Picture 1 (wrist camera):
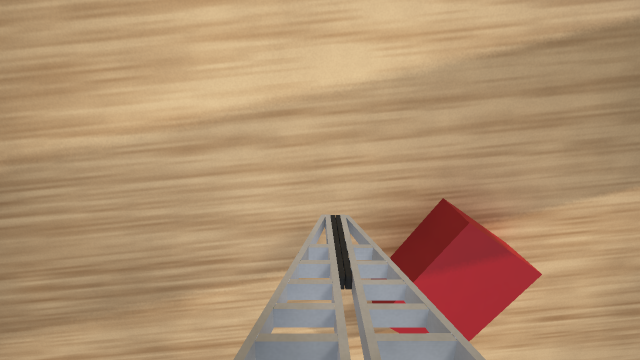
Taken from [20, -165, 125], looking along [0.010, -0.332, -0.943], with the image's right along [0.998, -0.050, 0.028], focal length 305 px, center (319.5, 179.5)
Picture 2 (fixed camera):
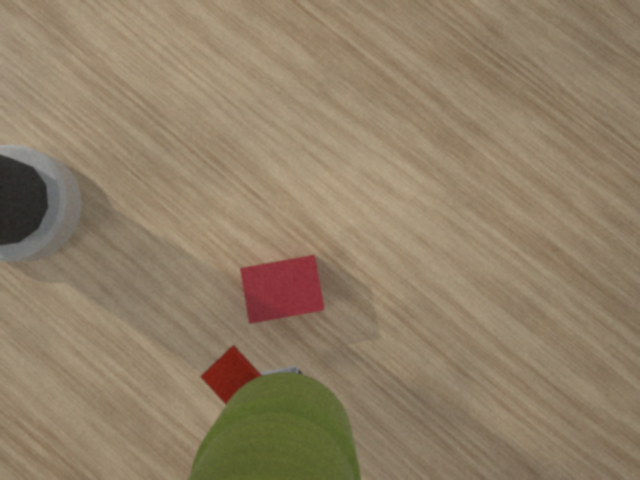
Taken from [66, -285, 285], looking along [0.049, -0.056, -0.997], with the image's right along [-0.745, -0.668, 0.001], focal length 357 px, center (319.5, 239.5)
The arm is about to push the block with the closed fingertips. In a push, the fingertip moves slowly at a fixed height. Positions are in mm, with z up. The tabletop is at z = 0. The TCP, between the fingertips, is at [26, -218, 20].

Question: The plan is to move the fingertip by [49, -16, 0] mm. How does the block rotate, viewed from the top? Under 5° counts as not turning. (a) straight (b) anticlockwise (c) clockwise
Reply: c

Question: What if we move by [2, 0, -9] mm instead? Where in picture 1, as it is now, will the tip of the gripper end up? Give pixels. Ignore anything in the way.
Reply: [338, 208]

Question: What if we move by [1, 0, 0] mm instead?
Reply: [338, 219]

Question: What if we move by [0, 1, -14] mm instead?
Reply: [332, 201]

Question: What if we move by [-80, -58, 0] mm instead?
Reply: [158, 348]

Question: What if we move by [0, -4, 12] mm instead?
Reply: [337, 245]

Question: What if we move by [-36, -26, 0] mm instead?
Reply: [248, 281]
